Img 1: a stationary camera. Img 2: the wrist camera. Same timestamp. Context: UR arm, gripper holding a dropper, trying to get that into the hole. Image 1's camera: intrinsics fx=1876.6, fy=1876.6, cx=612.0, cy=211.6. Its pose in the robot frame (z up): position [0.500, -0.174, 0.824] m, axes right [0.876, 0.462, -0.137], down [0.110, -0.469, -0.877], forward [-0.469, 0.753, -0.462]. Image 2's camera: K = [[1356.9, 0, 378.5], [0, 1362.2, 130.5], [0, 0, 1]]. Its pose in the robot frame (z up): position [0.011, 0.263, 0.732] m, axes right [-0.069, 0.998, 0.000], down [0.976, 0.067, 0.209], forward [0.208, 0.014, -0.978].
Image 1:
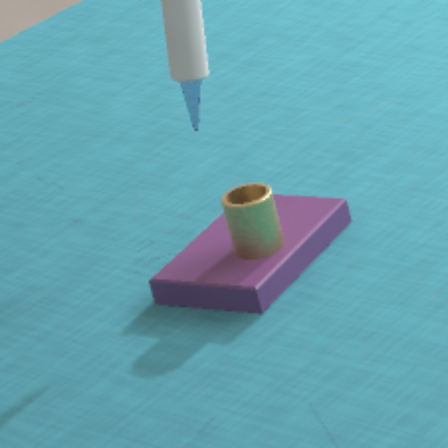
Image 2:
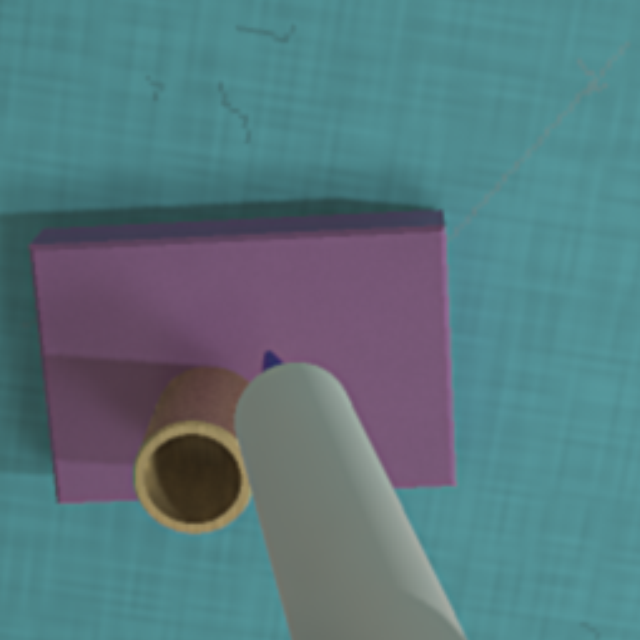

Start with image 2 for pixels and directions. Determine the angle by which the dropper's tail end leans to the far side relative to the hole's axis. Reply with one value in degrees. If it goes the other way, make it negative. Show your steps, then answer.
Tip at (269, 356)
50 mm back along its center line: (345, 559)
If it were straight, that would be at (223, 568)
The difference has a component of 30.8 px to the near side
At about 10.42 px/mm, that's 30.8 / 10.42 = 3.0 mm
Its tail end leans asin(3.0 / 50) = 3° that way, so its tip points to the far side
So: -3
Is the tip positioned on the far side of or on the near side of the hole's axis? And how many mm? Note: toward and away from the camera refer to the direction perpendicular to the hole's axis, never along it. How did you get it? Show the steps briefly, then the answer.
Image 2: tip at (269, 356), hole at (193, 479)
Image 1: tip at (196, 130), hole at (246, 194)
Let g be the gap along the axis, d the offset away from image 2's camera, and s the offset to the right in image 2
s ≈ 5.6 mm
In image 2 it looks -16.5 mm out along the axis: 0.46 g + 0.89 d - 0.03 s = -16.5
In image 1 it looks 25.1 mm out along the axis: 0.91 g - 0.34 d + 0.24 s = 25.1
Solving: g = 16.1 mm, d = -26.7 mm
So: 26.7 mm to the near side
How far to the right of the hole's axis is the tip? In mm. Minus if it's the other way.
5.6
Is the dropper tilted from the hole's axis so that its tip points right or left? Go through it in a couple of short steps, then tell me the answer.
Tip at (269, 356)
50 mm back along its center line: (345, 559)
If it were straight, that would be at (223, 568)
The difference has a component of 116.2 px right
At about 11.35 px/mm, that's 116.2 / 11.35 = 10.2 mm
Its tail end leans asin(10.2 / 50) = 12° that way, so its tip points left
So: Left
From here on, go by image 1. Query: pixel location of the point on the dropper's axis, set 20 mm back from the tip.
(189, 72)
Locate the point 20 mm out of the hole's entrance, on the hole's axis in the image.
(232, 140)
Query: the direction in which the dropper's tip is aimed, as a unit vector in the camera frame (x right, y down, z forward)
[0.05, 0.96, 0.28]
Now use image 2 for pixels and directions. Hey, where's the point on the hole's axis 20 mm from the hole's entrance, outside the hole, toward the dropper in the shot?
(171, 553)
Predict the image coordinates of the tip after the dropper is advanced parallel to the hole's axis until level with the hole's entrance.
(278, 311)
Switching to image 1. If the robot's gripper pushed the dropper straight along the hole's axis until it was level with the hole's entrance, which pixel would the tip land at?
(207, 172)
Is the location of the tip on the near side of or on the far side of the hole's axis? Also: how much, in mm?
25.1 mm to the far side
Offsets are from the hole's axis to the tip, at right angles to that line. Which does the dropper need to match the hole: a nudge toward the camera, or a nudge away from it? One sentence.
It needs a nudge toward the camera.
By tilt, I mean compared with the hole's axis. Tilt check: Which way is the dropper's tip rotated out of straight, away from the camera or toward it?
The tip is rotated 10° toward the camera.
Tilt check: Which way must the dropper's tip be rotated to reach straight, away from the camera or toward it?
The tip must be rotated 10° away from the camera.
